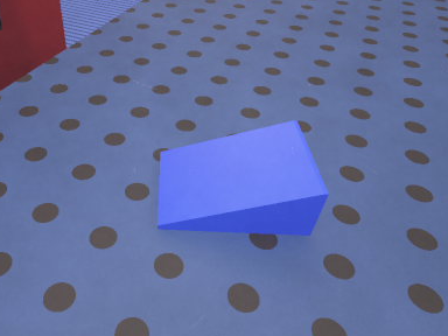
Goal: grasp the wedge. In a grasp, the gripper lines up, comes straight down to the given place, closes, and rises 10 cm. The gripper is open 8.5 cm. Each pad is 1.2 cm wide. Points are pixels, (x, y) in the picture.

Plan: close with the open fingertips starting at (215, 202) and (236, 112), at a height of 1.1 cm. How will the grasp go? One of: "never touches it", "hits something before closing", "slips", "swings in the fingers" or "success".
hits something before closing
